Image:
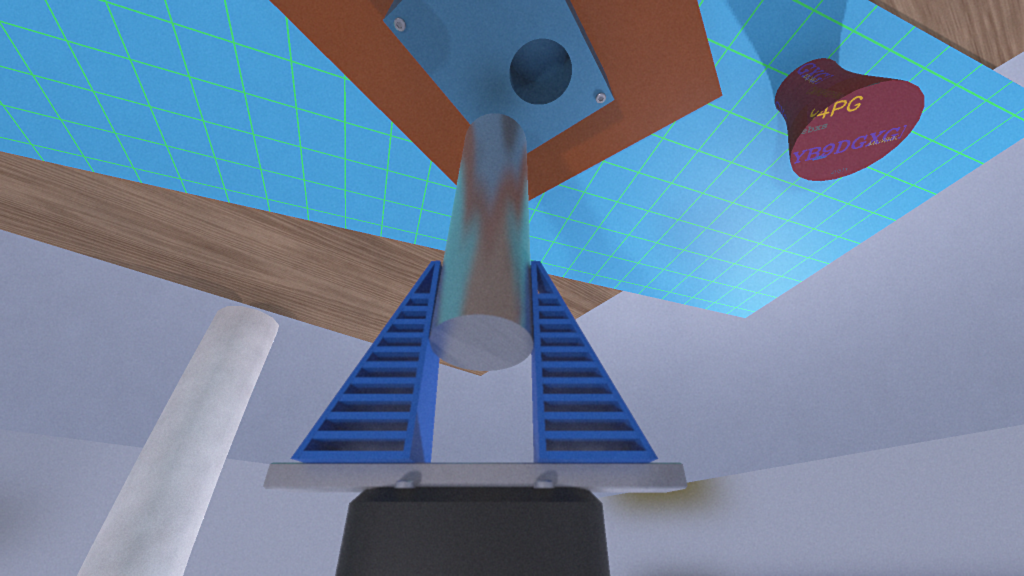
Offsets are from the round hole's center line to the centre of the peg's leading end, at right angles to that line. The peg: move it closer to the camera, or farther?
Closer
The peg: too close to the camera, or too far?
Too far
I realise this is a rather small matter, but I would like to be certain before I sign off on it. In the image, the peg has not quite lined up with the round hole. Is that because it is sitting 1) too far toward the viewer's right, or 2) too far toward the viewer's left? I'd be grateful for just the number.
2
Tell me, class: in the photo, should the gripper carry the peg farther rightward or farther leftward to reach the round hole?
It should carry it farther rightward.
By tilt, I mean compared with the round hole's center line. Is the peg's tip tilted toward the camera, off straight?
No.
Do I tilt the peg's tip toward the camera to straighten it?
Yes.
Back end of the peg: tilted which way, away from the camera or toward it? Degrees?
Toward the camera, 4°
